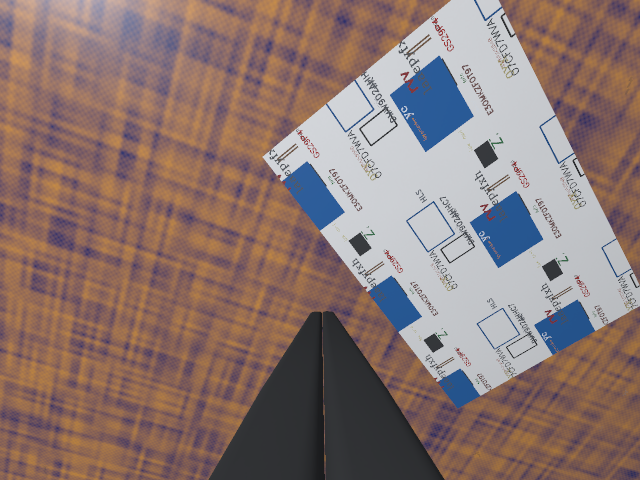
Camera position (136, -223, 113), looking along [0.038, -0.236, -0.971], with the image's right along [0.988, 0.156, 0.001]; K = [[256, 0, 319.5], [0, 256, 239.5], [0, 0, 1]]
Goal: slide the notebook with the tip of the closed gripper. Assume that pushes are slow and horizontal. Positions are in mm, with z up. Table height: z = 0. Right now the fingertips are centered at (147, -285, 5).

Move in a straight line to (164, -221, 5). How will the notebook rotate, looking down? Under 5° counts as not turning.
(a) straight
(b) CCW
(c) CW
c
